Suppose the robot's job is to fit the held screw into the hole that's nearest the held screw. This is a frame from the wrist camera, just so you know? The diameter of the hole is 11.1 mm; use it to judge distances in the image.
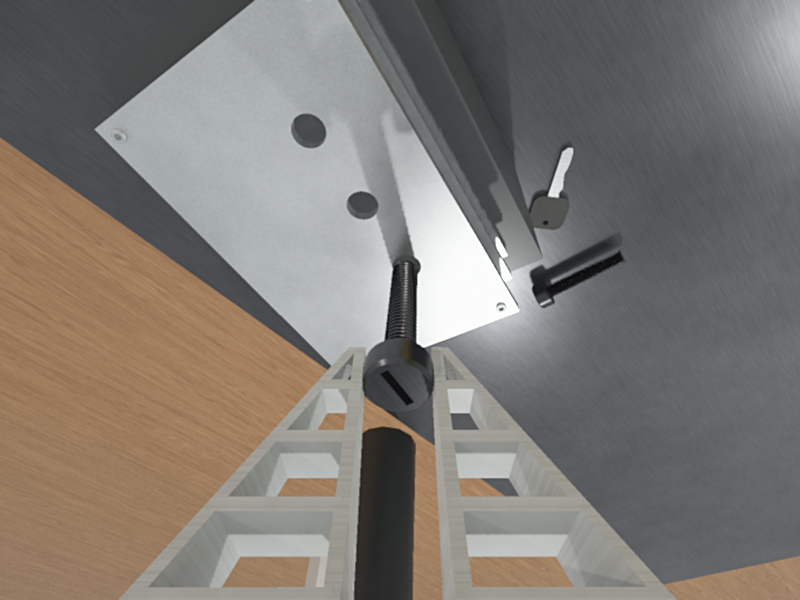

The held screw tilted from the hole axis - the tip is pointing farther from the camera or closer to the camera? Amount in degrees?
farther, 9 degrees
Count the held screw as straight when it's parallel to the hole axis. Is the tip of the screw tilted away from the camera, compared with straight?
Yes
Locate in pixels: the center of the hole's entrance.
[406, 266]
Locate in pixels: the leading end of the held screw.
[405, 271]
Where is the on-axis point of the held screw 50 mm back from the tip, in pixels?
[399, 354]
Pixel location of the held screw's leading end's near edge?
[405, 259]
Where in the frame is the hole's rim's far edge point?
[405, 278]
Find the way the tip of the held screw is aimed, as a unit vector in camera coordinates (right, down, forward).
[0.04, -0.53, 0.85]
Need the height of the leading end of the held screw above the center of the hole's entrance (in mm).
1.7 mm
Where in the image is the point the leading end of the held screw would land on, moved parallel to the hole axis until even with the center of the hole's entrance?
[405, 268]
